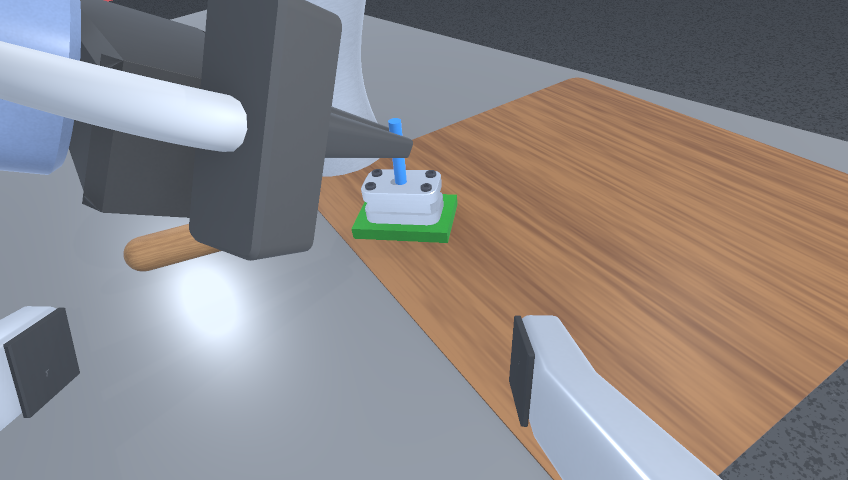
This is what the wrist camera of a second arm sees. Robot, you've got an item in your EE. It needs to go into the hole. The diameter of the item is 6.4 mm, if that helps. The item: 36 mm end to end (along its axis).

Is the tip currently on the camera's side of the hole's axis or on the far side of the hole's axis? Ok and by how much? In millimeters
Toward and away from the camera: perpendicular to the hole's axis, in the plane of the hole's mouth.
camera's side, 1.4 mm
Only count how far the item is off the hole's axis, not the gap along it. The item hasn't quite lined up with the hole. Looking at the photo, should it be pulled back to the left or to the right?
It should be pulled back to the left.
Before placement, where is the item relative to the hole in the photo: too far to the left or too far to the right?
It's too far to the right.
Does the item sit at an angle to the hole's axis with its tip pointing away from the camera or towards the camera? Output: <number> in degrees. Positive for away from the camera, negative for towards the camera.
+1
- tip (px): (400, 181)
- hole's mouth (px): (396, 181)
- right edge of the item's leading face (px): (406, 181)
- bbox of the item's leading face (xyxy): [395, 178, 406, 185]
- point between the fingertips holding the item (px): (401, 143)
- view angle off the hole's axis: 58°
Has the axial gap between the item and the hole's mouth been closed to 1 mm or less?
yes
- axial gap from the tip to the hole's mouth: 0.3 mm
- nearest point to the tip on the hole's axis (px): (396, 181)
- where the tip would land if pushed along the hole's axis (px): (401, 182)
